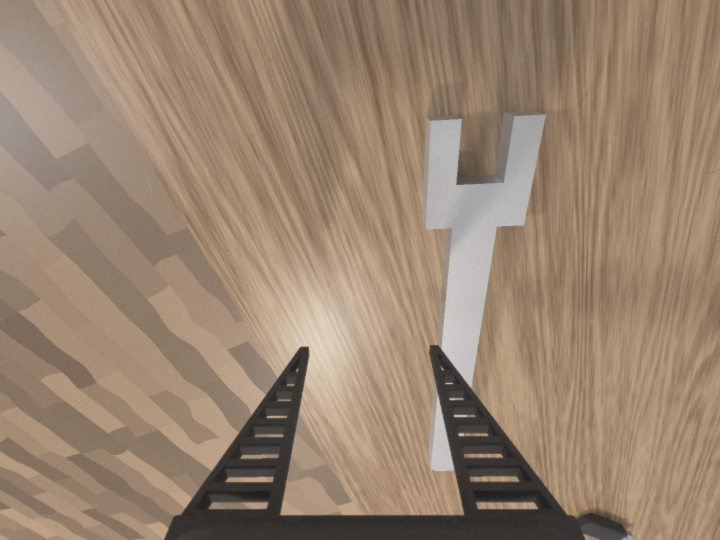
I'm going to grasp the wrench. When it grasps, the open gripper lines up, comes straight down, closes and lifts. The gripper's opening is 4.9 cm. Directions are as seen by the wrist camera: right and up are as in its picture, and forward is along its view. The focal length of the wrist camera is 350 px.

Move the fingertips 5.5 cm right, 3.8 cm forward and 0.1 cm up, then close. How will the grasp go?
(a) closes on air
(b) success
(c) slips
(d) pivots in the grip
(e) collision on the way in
b

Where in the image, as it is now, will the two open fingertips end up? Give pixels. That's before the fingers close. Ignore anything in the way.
[426, 331] and [522, 330]

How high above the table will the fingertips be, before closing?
0.7 cm
